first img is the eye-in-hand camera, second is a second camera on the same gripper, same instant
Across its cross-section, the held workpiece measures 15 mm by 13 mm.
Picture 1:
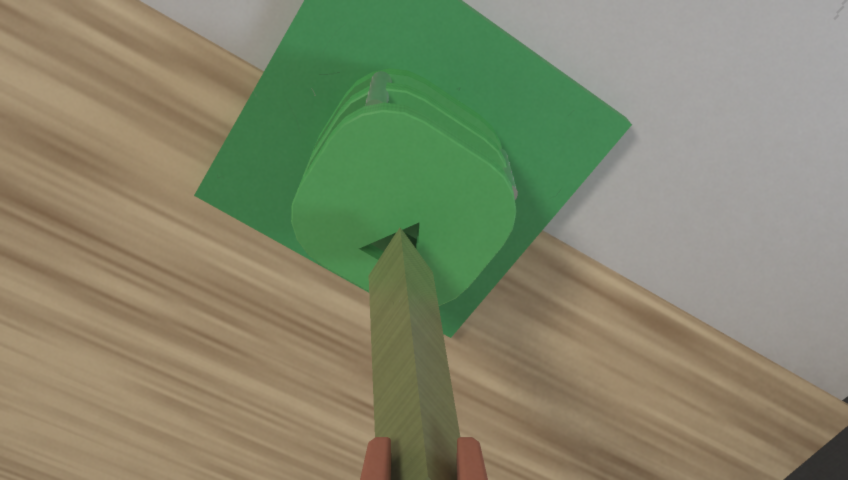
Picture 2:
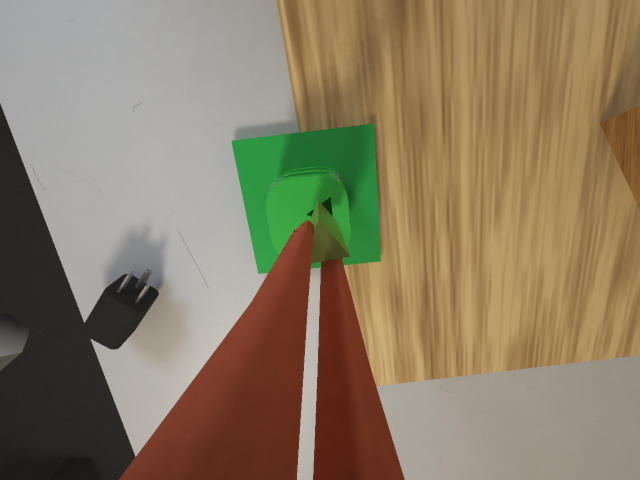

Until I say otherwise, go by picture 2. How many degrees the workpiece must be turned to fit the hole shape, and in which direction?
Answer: 34° clockwise

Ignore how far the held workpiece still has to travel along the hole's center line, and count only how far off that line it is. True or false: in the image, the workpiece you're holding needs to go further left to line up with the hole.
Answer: False

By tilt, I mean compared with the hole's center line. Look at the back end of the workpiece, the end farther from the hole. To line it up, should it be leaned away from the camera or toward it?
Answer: Away

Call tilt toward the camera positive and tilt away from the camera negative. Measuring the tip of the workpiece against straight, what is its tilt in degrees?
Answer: -8°
